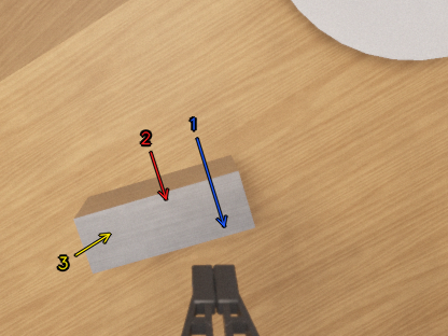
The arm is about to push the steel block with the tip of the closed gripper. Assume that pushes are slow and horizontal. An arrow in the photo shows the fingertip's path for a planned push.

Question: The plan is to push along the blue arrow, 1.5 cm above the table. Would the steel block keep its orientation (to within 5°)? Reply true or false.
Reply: false
